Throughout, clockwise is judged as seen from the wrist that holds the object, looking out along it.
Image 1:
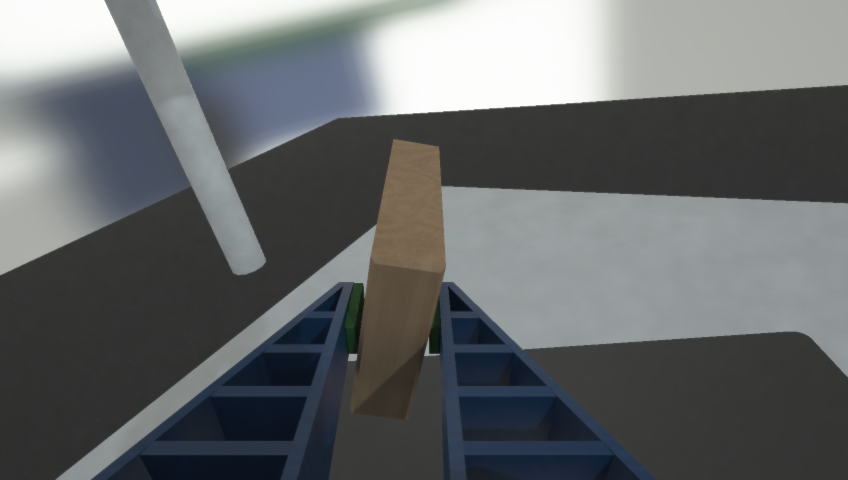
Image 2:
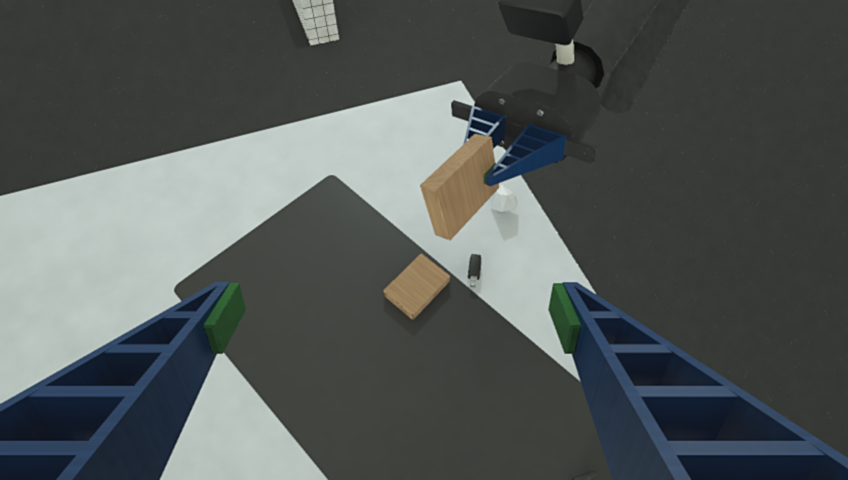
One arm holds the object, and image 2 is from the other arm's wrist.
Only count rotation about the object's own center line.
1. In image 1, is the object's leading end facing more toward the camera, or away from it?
Away
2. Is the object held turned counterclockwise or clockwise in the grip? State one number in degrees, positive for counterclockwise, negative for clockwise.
-10
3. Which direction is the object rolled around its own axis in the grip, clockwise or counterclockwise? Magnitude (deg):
Clockwise, 10°
